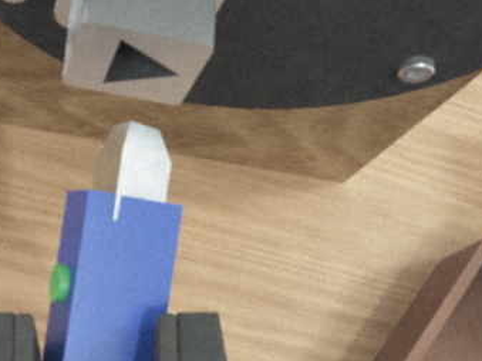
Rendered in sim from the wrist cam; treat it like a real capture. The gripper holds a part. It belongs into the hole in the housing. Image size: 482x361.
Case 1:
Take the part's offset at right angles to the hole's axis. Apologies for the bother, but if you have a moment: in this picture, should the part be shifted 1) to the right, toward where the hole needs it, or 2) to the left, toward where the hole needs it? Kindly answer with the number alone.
2

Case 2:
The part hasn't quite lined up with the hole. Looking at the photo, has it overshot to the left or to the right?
It has overshot to the right.

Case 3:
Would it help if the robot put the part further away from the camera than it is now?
Yes

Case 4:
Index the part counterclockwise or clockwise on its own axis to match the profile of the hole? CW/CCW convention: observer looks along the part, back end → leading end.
counterclockwise

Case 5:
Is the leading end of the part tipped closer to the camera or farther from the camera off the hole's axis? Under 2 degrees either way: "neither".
closer

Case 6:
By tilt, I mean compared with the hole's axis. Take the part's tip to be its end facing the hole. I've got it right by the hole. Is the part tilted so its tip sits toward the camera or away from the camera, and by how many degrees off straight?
Tip toward the camera, 19°

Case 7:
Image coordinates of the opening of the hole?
(134, 66)

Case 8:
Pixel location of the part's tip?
(134, 125)

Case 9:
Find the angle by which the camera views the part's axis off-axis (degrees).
82 degrees

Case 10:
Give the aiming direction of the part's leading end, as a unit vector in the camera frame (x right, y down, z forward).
[0.15, -0.98, -0.11]

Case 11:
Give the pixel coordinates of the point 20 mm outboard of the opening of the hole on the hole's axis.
(122, 214)

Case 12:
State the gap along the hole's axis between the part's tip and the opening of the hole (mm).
9.5 mm

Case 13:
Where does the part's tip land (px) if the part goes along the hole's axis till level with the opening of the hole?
(140, 54)

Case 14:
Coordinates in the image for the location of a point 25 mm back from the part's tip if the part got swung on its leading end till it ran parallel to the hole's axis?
(118, 326)
